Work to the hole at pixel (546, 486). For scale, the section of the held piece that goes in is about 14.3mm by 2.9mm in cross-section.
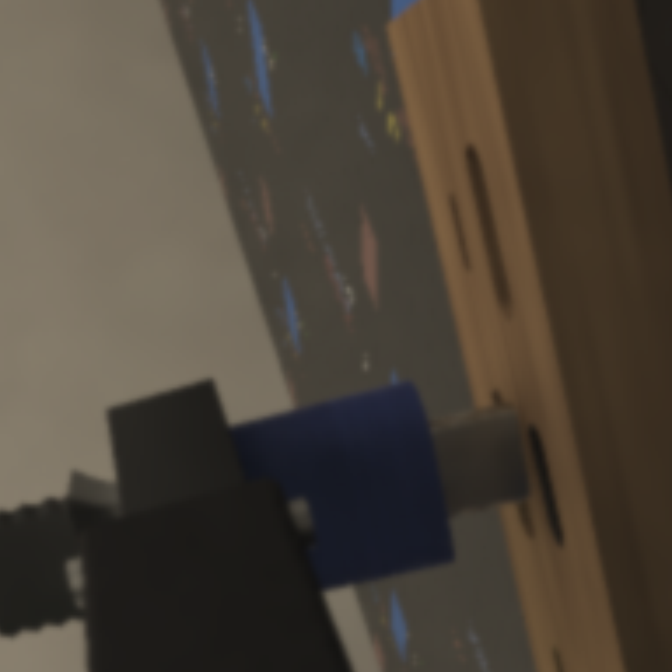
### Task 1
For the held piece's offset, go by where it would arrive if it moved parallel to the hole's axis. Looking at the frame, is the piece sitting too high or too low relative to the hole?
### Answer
Too high
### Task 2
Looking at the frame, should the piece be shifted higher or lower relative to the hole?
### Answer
Lower
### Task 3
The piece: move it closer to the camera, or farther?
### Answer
Closer
